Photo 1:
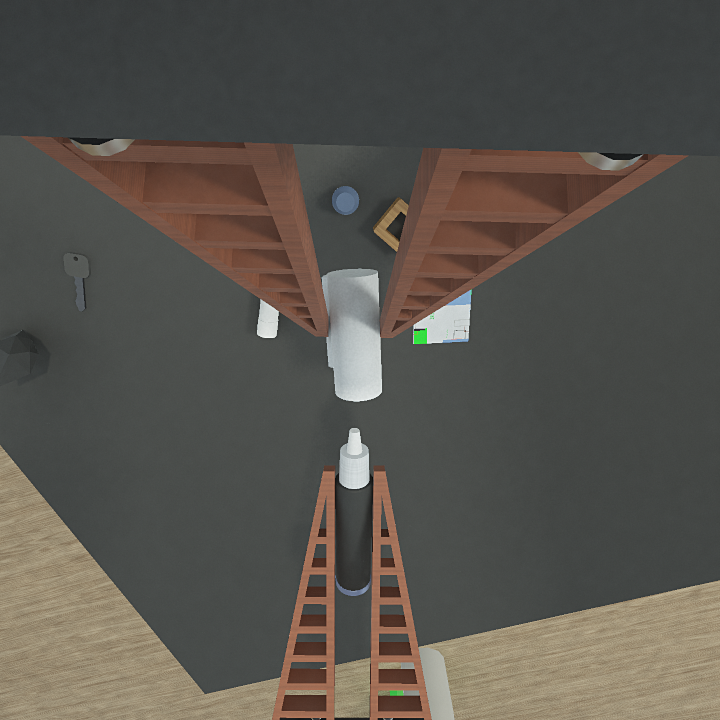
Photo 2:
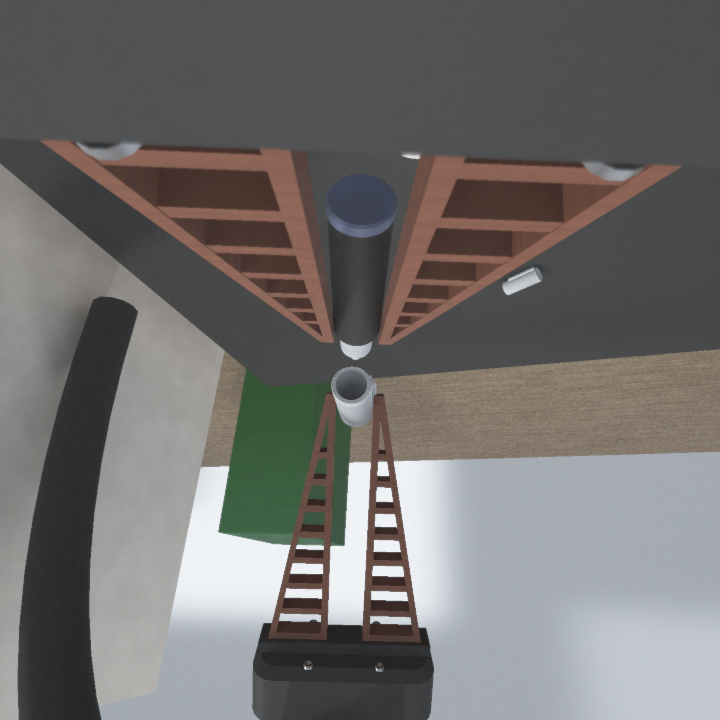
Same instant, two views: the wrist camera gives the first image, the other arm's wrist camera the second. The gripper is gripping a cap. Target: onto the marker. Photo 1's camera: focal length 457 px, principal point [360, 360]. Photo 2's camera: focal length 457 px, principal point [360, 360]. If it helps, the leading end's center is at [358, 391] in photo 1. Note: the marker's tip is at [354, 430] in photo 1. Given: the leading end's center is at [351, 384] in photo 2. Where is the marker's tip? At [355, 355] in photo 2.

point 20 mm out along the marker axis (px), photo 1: [355, 384]
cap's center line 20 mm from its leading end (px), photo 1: [355, 338]
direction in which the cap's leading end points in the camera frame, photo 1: [0.05, 0.94, 0.35]
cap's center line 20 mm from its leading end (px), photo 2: [353, 398]
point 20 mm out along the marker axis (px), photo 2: [354, 375]
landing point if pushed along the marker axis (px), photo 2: [351, 366]
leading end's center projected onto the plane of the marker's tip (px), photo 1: [358, 437]

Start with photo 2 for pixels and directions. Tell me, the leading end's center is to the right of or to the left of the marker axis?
left

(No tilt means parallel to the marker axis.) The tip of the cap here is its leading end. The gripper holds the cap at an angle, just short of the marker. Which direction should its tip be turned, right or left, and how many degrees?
Right, 3 degrees

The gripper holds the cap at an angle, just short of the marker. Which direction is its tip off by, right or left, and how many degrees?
Left, 3 degrees

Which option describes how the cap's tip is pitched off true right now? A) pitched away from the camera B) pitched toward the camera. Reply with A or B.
B

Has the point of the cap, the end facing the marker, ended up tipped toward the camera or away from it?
Toward the camera

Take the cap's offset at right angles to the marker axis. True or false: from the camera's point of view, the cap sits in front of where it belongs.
True

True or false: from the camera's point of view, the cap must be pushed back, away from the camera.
True

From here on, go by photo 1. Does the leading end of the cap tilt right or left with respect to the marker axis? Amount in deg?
3 deg right

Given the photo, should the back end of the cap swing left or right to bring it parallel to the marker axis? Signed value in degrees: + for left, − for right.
-3
